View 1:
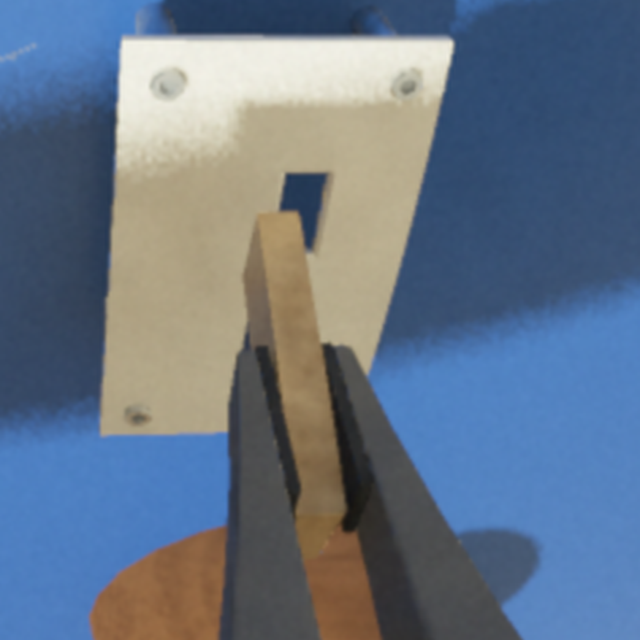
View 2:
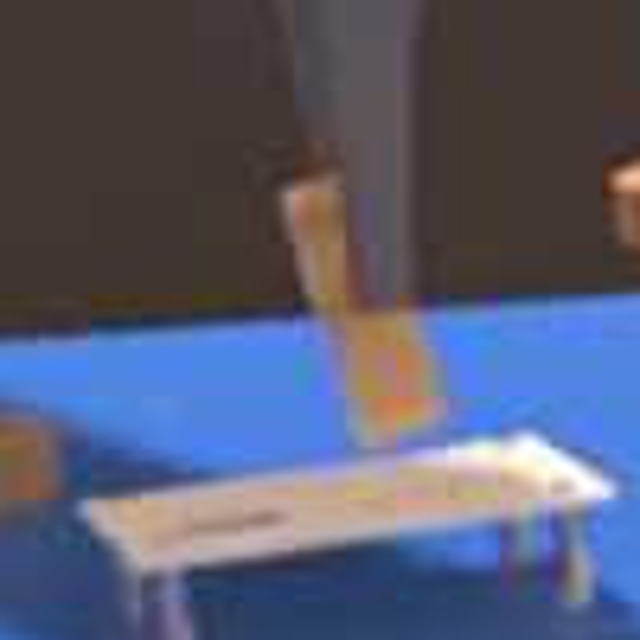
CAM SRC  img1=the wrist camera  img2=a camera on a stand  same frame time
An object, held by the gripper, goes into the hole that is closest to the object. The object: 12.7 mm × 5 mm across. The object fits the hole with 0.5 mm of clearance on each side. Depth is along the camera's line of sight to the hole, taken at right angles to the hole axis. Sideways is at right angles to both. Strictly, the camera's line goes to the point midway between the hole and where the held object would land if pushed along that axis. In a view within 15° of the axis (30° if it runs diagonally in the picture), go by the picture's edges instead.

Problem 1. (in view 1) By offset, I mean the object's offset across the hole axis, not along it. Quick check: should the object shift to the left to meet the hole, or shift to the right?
It should shift to the right.
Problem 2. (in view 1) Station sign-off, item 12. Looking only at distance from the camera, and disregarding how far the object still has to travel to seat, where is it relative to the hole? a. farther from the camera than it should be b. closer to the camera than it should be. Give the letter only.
b
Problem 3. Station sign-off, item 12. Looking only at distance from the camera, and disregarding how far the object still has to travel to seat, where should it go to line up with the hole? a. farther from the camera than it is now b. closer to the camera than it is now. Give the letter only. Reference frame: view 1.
a
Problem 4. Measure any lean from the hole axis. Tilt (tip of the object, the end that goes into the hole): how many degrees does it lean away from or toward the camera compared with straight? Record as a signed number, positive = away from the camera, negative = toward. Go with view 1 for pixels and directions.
-11°
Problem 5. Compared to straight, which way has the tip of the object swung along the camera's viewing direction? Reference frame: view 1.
Toward the camera
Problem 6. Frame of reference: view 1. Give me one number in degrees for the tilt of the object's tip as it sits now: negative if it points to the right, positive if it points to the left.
-6°
